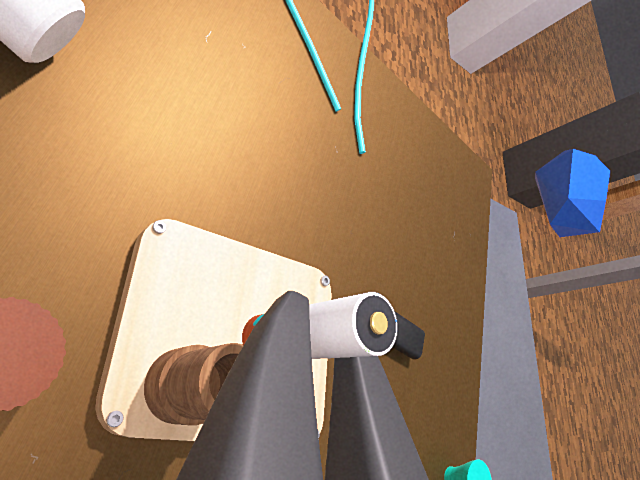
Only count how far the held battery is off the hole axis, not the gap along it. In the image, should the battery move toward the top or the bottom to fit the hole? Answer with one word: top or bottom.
bottom
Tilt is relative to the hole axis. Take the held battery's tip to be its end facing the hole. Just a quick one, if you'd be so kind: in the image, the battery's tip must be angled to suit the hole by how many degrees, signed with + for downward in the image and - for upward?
+2°
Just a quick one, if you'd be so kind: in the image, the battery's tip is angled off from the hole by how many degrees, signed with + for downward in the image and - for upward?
-2°
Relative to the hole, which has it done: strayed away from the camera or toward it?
away
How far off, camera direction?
5.4 mm too far from the camera.
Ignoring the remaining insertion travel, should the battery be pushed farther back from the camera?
No.
